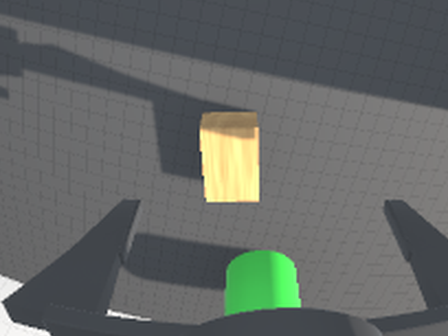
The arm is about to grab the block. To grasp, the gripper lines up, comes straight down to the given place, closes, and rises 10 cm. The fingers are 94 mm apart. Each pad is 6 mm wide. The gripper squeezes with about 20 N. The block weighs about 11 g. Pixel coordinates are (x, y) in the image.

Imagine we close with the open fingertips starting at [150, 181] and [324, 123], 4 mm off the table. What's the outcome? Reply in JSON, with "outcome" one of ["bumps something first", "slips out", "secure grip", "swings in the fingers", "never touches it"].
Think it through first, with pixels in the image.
Way in: clear.
The fingers overlap it by 13 mm from their tips.
Width at the pads: 28 mm
Once gripped, the pads press on it about 20° from head-on.
Weight: about 11 g
Center of mass: [231, 157], 2 mm horizontally from the middle of where it's gripped
The pads can hold that.
Answer: {"outcome": "secure grip"}
